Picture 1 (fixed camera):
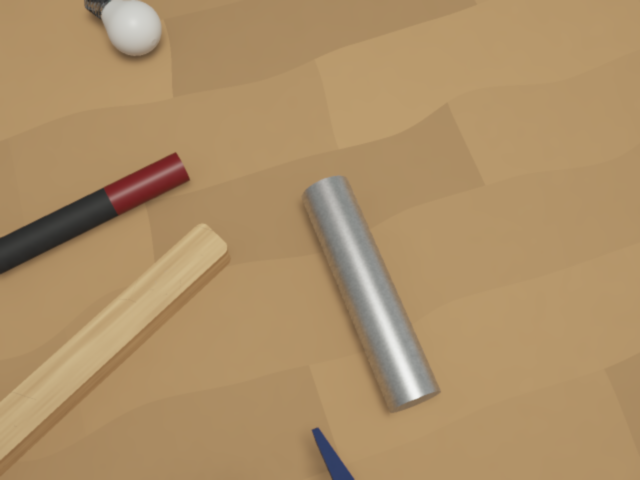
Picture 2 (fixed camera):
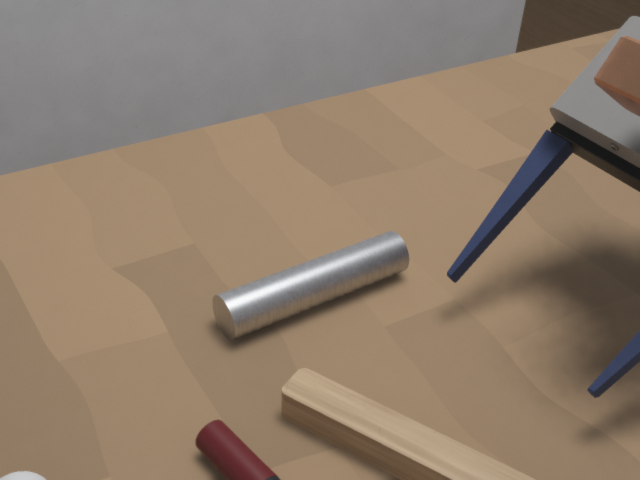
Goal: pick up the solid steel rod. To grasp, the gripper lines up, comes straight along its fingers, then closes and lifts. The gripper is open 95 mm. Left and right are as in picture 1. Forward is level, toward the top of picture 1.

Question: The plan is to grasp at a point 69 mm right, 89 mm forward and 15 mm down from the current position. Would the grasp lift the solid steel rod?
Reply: Yes
